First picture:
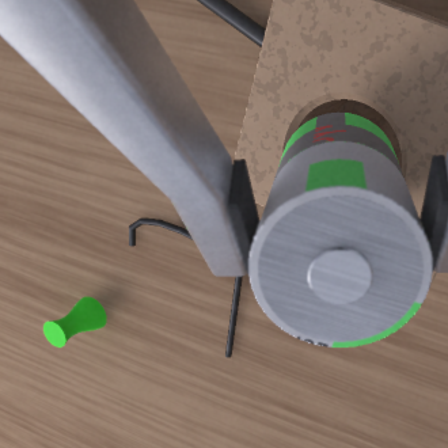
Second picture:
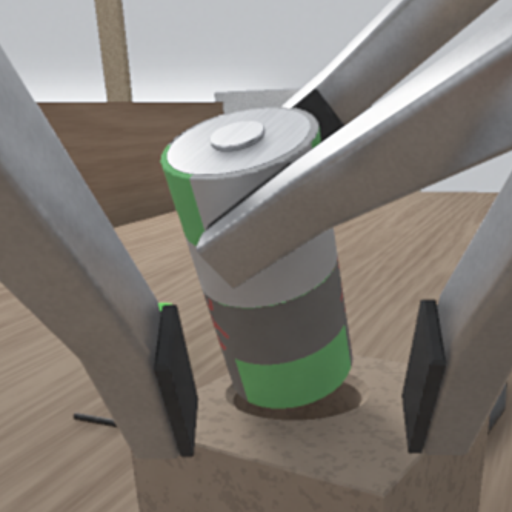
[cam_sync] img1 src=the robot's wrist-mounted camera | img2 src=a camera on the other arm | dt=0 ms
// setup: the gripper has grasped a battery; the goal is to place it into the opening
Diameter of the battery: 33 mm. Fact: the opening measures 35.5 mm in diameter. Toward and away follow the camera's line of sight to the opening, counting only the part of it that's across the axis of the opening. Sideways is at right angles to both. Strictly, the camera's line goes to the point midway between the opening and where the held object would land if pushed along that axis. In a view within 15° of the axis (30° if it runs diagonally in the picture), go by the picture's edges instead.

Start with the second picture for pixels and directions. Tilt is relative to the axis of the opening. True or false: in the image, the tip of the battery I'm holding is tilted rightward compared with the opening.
True
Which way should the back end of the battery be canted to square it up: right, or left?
It should be canted right.
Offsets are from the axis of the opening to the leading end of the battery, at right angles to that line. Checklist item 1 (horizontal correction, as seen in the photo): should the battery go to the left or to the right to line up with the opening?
Right
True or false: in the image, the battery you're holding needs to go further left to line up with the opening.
False
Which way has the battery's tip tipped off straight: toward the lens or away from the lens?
Away from the lens, by 19.9°.
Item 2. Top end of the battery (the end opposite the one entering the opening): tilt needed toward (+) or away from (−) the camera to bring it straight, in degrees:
-19.9°
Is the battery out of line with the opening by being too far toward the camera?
Yes
